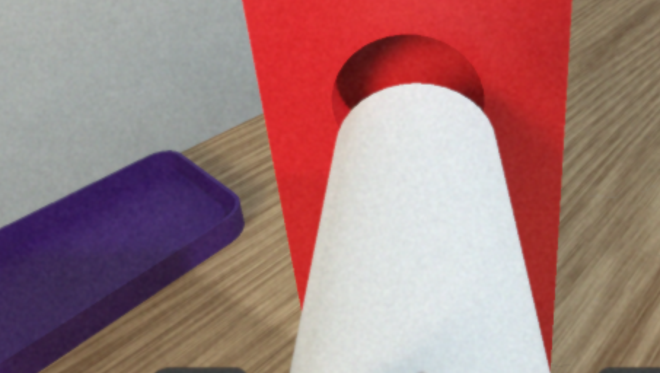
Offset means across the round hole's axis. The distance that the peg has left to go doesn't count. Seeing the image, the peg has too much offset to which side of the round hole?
The right

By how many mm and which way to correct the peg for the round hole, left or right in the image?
1.7 mm left

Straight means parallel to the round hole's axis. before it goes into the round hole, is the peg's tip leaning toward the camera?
yes

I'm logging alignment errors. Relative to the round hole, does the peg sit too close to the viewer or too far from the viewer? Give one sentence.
It sits too far from the viewer.

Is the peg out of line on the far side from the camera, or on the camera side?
On the far side from the camera, 2.9 mm.
